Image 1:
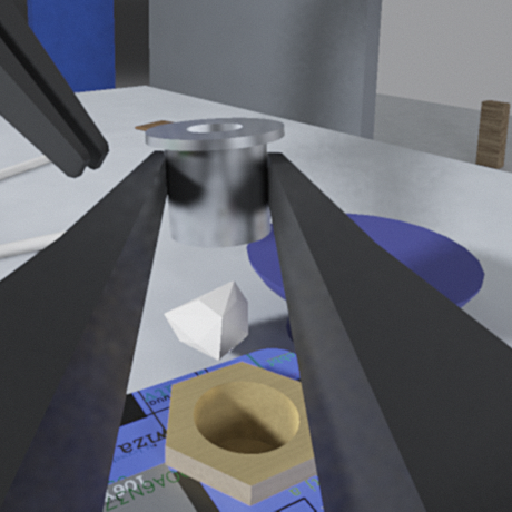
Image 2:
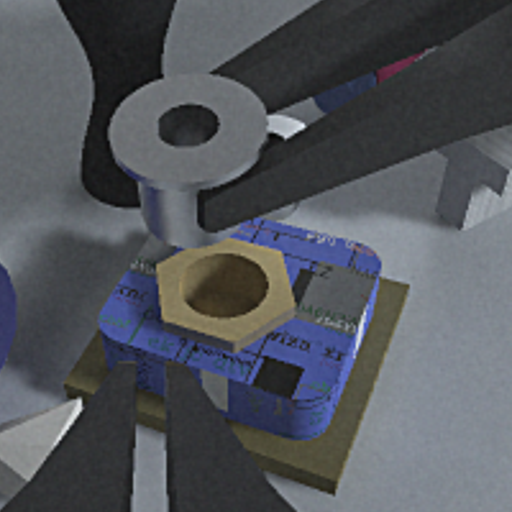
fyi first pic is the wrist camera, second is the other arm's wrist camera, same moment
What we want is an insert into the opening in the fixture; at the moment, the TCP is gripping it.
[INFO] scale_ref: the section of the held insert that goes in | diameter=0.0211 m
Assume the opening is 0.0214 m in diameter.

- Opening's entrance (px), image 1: (245, 414)
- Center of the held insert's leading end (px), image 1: (220, 230)
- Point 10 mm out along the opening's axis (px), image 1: (246, 370)
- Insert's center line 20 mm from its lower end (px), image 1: (214, 136)
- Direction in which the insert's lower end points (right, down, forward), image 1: [0.06, 0.99, 0.12]
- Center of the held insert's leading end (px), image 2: (194, 207)
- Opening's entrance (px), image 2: (223, 284)
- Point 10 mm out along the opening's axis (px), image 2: (223, 255)
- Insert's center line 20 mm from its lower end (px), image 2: (188, 132)
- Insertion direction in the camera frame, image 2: [0.10, 0.66, 0.75]
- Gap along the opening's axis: 35.0 mm
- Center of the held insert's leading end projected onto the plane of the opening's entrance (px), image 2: (200, 320)
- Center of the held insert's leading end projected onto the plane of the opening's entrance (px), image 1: (218, 379)
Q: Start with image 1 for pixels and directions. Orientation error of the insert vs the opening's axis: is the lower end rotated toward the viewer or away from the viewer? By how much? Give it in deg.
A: Toward, 4°
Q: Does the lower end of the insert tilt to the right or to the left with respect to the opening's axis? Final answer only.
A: Right
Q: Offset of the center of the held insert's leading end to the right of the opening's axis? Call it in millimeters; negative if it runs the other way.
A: -6.0
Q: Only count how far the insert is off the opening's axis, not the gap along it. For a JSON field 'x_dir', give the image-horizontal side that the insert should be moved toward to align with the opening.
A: right
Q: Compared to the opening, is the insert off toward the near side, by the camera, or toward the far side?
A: Toward the far side, 10.9 mm.
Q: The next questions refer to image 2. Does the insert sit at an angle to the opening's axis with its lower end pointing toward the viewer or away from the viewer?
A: Away
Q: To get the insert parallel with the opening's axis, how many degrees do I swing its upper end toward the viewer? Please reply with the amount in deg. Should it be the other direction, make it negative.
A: -6
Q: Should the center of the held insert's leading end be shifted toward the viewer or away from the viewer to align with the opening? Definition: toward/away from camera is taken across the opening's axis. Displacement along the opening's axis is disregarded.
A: Away
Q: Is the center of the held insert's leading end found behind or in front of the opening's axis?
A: In front
